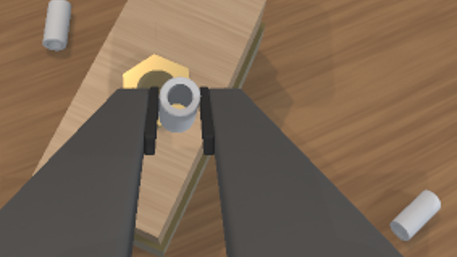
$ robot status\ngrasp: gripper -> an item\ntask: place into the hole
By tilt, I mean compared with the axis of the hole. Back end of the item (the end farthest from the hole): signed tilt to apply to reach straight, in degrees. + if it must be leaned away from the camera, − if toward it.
5°

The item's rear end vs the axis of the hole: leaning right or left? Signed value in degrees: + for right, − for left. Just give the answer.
2

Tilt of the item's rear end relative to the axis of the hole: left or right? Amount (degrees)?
right, 2°

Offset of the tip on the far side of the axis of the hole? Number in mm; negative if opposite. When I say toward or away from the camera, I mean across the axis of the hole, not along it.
-14.5

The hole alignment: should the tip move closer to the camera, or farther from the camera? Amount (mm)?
farther, 14.5 mm

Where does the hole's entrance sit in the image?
x=157, y=89

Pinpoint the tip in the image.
x=176, y=115

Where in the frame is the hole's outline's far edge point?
x=156, y=69

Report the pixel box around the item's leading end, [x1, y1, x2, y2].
[158, 97, 195, 132]

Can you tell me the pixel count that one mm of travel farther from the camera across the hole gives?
3.4

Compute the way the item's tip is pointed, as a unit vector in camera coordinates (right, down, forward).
[-0.04, 0.37, 0.93]

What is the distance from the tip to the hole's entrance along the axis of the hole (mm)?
21.3 mm

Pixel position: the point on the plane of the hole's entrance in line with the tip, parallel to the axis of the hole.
x=177, y=139

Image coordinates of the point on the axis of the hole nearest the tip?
x=154, y=58
